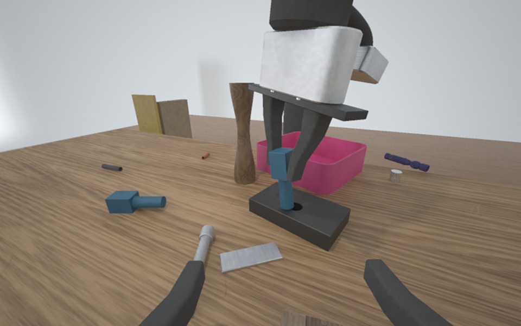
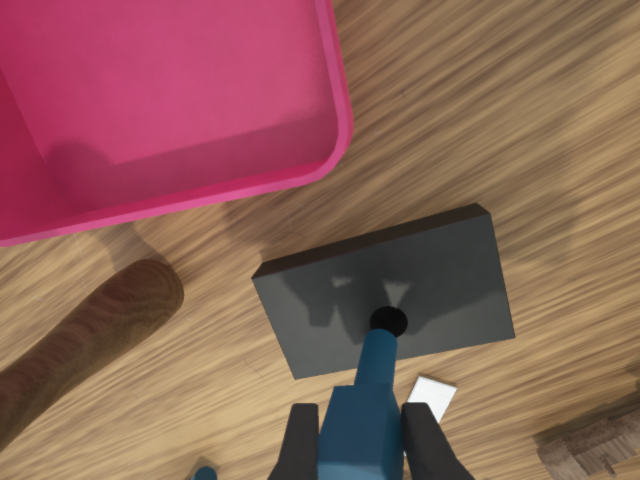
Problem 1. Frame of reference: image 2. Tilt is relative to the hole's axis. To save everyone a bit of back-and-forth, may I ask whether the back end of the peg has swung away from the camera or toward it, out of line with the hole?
Away
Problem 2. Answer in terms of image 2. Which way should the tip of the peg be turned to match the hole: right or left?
Left
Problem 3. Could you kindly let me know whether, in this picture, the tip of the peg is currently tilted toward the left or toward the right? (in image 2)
The tip is tilted toward the right.
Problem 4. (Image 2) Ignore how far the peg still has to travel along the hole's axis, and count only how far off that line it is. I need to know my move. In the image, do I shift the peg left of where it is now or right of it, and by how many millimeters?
Right of it, 3.8 mm
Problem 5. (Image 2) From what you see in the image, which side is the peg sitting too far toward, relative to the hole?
The left
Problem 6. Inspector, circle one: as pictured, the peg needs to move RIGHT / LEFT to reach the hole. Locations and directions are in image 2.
Right
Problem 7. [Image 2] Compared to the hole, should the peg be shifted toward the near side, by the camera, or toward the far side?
Toward the near side, 8.1 mm.
